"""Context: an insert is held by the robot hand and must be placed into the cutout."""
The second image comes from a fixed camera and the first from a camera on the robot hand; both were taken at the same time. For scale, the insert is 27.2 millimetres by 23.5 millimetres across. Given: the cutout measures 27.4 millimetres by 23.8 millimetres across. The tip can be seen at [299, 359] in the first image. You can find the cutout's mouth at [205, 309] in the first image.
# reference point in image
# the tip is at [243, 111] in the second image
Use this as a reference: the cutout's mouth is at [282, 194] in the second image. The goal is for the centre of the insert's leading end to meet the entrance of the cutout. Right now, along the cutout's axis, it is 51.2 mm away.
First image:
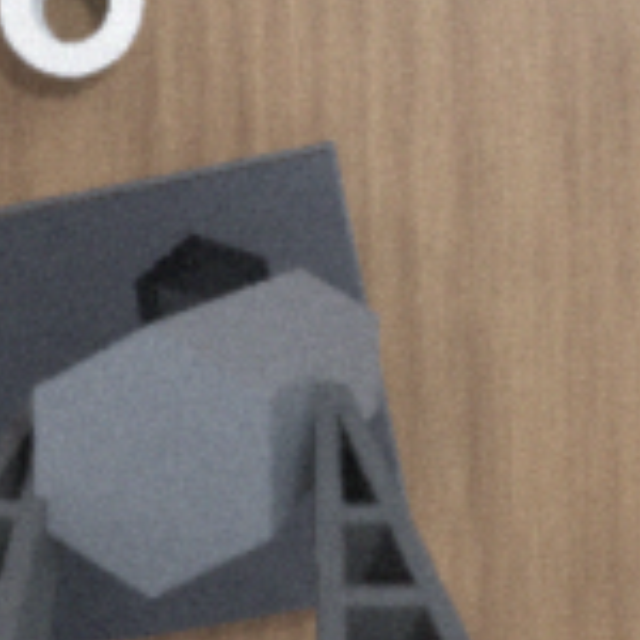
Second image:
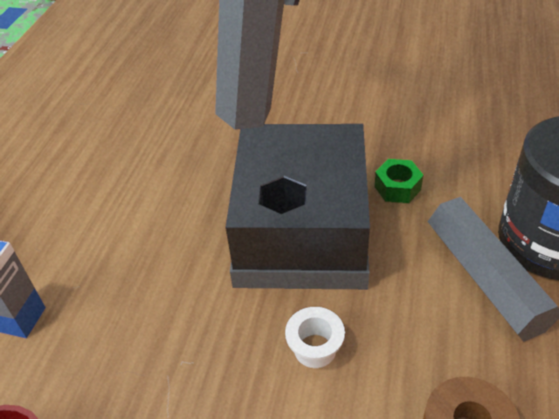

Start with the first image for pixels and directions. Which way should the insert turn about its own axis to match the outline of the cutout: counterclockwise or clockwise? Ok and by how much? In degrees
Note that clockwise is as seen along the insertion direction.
12 degrees counterclockwise
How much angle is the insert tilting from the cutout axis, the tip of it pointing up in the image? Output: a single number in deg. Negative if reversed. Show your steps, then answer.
Tip at [299, 359]
50 mm back along its center line: [225, 411]
If it were straight, that would be at [296, 422]
The difference has a component of 9.6 px up in the image
At about 8.39 px/mm, that's 9.6 / 8.39 = 1.1 mm
Its rear end leans asin(1.1 / 50) = 1° that way, so its tip points down in the image
Final answer: -1
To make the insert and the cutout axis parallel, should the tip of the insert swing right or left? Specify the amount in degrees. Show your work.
Tip at [299, 359]
50 mm back along its center line: [225, 411]
If it were straight, that would be at [296, 422]
The difference has a component of 71.8 px left
At about 8.62 px/mm, that's 71.8 / 8.62 = 8.3 mm
Its rear end leans asin(8.3 / 50) = 10° that way, so its tip points right
Final answer: 10 degrees left
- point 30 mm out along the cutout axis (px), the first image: [193, 330]
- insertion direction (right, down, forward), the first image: [0.01, 0.07, 1.00]
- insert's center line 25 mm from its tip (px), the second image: [246, 68]
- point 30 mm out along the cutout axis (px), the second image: [279, 151]
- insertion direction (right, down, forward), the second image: [0.04, 0.69, 0.72]
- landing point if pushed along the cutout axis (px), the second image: [252, 188]
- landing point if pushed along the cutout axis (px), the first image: [301, 317]
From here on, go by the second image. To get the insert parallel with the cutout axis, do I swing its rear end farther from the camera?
yes
